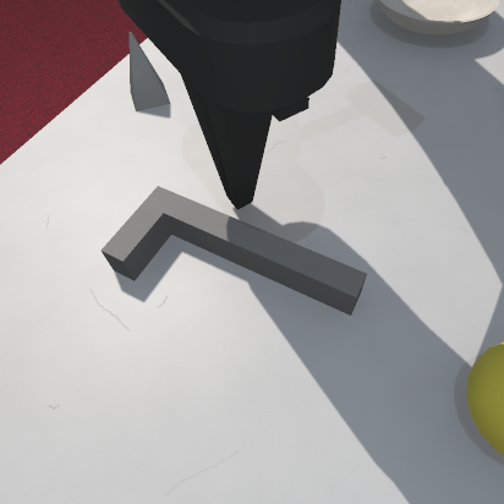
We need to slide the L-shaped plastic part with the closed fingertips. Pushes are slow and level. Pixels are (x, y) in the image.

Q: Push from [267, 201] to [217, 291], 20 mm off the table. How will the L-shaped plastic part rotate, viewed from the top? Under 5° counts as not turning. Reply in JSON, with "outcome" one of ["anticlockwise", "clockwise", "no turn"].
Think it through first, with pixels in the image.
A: In the image, it goes mostly down.
The center of mass is at [225, 246]. Projected to the push's height, it's at [224, 239].
The push's line passes right of the center of mass.
Pushing down, right of the center of mass, turns it clockwise.
Answer: {"outcome": "clockwise"}
